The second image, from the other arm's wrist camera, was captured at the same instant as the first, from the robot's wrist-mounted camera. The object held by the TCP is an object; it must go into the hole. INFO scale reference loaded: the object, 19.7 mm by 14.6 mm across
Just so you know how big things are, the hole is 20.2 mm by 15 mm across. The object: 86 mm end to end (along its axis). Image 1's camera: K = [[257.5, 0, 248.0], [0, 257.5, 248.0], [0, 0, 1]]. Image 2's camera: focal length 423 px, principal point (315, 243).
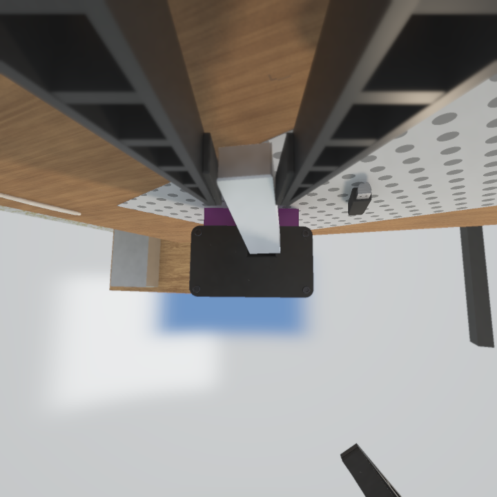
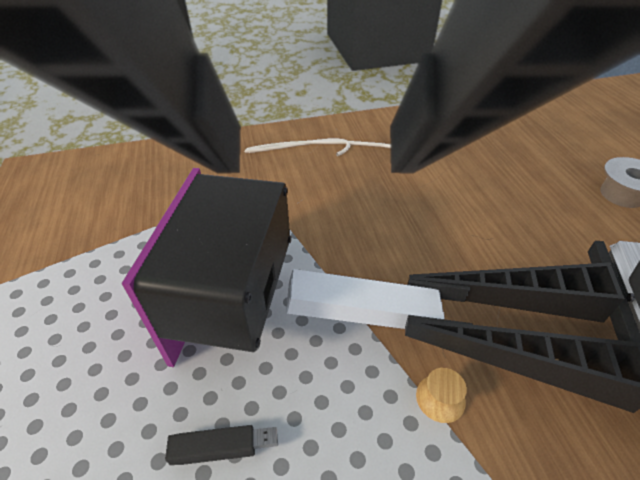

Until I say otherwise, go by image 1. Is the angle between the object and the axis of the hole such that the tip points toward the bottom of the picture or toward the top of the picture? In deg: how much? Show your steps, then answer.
Tip at (265, 243)
50 mm back along its center line: (256, 208)
If it were straight, that would be at (271, 228)
The difference has a component of 21.1 px toward the top of the picture
At about 2.05 px/mm, that's 21.1 / 2.05 = 10.3 mm
Its back end leans asin(10.3 / 50) = 12° that way, so its tip points toward the bottom of the picture
So: down, 12°
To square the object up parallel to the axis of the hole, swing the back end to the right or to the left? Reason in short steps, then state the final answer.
Tip at (265, 243)
50 mm back along its center line: (256, 208)
If it were straight, that would be at (271, 228)
The difference has a component of 15.3 px to the left
At about 2.1 px/mm, that's 15.3 / 2.1 = 7.3 mm
Its back end leans asin(7.3 / 50) = 8° that way, so its tip points to the right
So: right
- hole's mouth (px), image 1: (261, 245)
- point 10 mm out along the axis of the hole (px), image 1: (262, 243)
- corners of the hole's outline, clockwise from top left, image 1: (247, 234), (275, 234), (276, 255), (247, 255)
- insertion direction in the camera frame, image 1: [0.00, 0.12, 0.99]
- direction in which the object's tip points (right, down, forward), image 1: [0.15, 0.32, 0.94]
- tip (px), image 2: (289, 290)
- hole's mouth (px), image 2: (269, 286)
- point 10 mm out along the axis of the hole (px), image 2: (287, 288)
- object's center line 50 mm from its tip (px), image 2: (376, 302)
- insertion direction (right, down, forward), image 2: [-0.98, -0.12, 0.13]
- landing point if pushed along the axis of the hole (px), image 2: (269, 288)
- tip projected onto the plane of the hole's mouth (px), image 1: (264, 245)
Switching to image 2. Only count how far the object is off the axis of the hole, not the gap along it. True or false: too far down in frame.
True
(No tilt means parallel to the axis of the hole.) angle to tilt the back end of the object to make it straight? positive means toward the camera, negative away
+15°
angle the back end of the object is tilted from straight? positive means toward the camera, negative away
-15°
